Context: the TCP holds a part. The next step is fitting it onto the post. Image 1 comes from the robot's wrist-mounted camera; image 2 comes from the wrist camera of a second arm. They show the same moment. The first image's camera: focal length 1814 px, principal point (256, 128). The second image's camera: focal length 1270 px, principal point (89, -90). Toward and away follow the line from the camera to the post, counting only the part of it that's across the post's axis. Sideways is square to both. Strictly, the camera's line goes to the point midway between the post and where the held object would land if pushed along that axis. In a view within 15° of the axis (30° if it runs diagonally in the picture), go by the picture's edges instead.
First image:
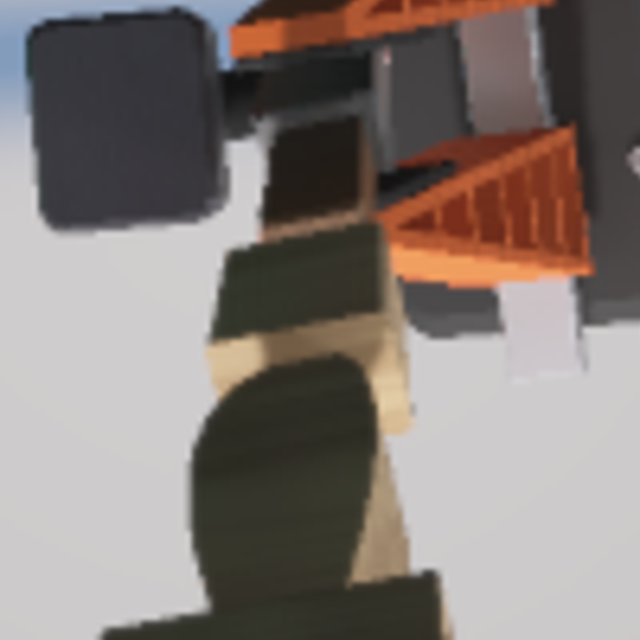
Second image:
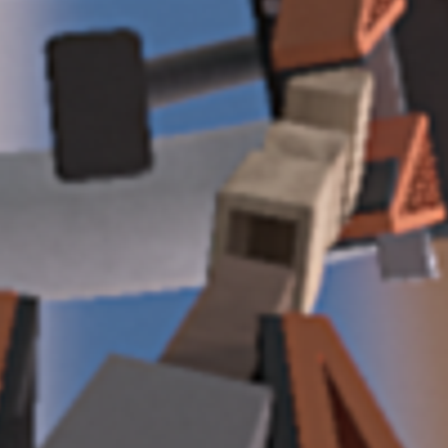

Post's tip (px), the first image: (316, 242)
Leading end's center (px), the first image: (315, 286)
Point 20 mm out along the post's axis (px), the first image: (310, 318)
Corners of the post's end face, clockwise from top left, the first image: (266, 228), (355, 210), (365, 255), (277, 273)
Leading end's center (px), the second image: (257, 267)
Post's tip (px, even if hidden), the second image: (252, 317)
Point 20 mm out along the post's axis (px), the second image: (280, 257)
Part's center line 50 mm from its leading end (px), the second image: (308, 170)
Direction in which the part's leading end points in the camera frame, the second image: [-0.27, 0.00, -0.96]
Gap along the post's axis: 17.7 mm
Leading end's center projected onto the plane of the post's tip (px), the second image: (229, 322)
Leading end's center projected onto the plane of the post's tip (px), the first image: (320, 221)
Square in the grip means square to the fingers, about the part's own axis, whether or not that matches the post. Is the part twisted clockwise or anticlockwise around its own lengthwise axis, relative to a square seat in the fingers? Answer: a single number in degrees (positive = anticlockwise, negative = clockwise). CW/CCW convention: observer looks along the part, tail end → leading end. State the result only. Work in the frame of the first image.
+18
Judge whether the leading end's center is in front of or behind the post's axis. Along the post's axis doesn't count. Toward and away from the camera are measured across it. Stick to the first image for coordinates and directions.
In front
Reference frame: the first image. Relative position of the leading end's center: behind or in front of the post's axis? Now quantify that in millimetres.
In front, 2.2 mm
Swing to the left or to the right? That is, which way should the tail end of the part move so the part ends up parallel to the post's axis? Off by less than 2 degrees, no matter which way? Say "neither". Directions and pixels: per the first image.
neither
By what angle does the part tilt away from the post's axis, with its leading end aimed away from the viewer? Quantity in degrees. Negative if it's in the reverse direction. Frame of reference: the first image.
0
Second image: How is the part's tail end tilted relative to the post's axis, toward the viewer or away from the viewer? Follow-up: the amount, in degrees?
0 degrees
